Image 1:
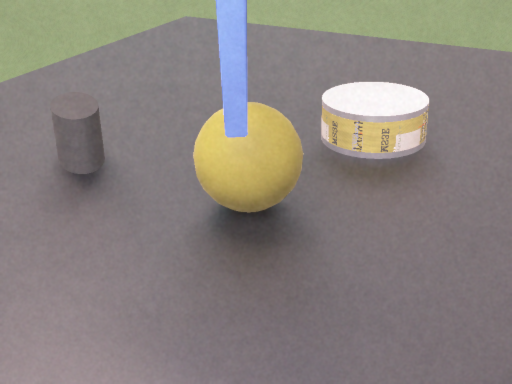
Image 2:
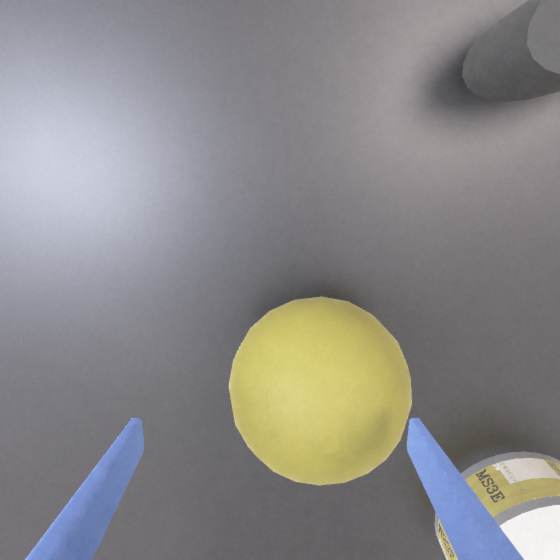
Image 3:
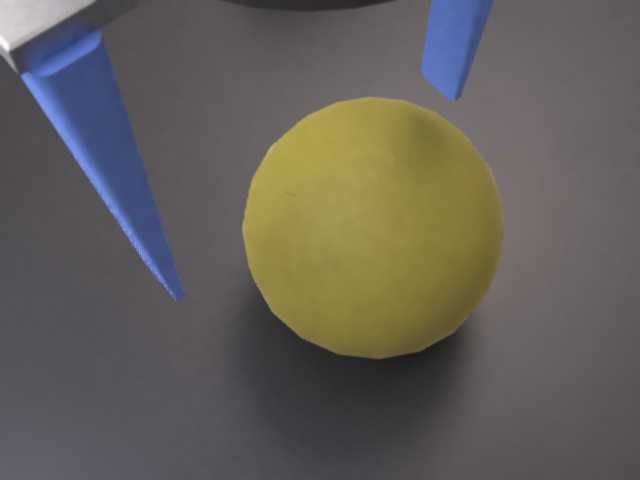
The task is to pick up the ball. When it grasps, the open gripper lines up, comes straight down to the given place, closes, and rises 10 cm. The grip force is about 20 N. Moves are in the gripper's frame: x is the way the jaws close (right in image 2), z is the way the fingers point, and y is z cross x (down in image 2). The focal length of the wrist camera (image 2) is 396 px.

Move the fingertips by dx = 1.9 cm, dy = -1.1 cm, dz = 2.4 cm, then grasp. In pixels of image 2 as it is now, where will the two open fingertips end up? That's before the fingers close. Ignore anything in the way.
(213, 364) and (441, 364)

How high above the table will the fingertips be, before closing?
5.1 cm

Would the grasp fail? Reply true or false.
true
